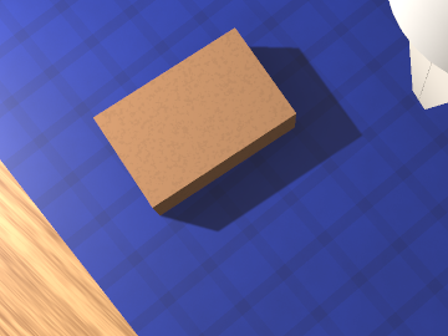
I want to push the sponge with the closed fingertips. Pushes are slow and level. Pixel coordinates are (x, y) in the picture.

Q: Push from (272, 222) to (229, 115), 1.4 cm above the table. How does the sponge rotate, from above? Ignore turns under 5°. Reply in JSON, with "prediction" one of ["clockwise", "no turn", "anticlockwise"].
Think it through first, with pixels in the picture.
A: In the picture, it goes mostly up.
The center of mass is at (197, 122).
The push's line passes right of the center of mass.
Pushing up, right of the center of mass, turns it counterclockwise.
Answer: {"prediction": "anticlockwise"}
